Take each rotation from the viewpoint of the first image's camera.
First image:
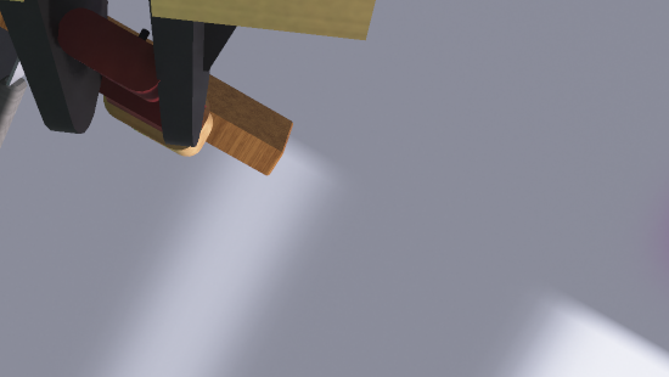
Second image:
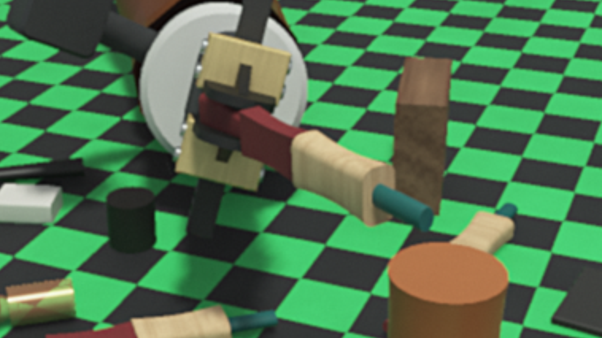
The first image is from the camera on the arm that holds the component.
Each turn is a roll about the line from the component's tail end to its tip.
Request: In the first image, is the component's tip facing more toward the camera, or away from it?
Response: away
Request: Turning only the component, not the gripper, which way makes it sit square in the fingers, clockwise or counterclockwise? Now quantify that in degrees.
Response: 22 degrees counterclockwise
